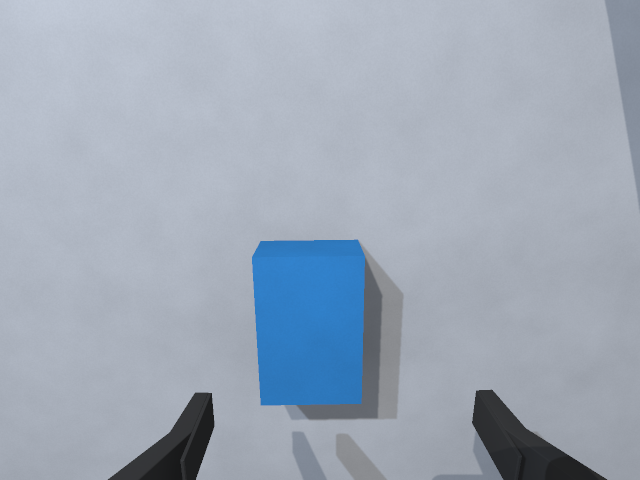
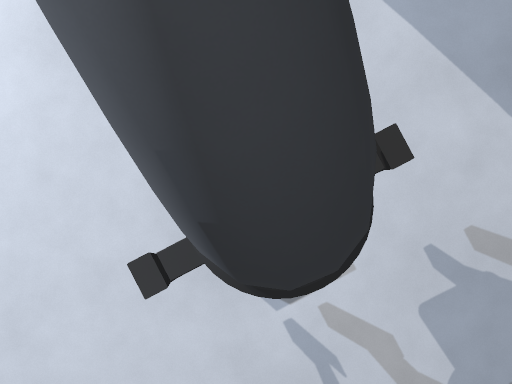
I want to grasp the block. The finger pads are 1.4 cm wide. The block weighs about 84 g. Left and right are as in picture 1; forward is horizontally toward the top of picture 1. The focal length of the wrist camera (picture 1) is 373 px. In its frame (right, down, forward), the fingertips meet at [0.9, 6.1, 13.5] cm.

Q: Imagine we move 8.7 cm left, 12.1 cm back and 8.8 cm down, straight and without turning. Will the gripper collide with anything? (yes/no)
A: yes
